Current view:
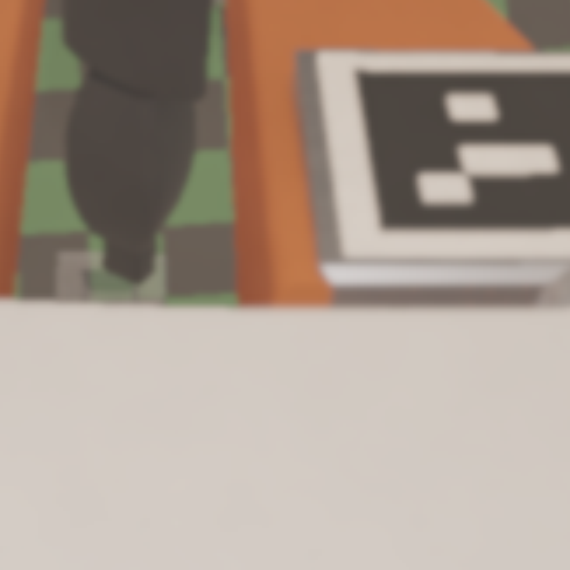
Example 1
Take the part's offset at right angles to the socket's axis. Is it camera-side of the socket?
Yes.
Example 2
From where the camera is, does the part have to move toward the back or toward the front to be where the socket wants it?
back
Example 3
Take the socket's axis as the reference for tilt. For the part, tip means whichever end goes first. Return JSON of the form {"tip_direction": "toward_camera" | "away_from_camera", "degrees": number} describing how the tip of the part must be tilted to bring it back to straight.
{"tip_direction": "toward_camera", "degrees": 4.3}
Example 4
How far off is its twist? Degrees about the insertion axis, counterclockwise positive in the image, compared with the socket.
-27.1
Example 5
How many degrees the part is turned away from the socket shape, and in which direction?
27.1° clockwise
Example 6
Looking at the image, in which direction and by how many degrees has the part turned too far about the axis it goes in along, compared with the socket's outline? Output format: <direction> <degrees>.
clockwise 27.1
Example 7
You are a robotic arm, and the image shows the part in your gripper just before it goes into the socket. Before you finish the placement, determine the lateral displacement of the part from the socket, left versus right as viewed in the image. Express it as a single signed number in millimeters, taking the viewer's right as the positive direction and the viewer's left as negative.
+1 mm
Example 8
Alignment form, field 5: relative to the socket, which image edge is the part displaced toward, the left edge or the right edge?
Right edge
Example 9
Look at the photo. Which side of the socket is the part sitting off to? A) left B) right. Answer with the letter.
B
